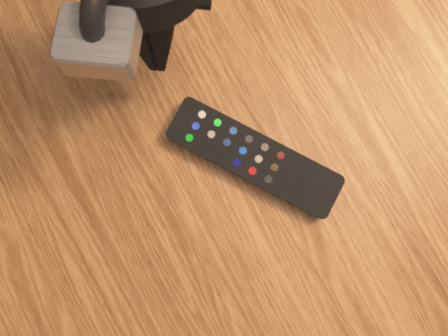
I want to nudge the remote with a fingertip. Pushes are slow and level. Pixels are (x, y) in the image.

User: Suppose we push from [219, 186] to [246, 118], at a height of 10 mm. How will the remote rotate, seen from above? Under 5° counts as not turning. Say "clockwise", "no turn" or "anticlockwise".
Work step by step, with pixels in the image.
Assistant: In the image, it goes mostly up.
The center of mass is at [254, 157].
The push's line passes left of the center of mass.
Pushing up, left of the center of mass, turns it clockwise.
Answer: clockwise
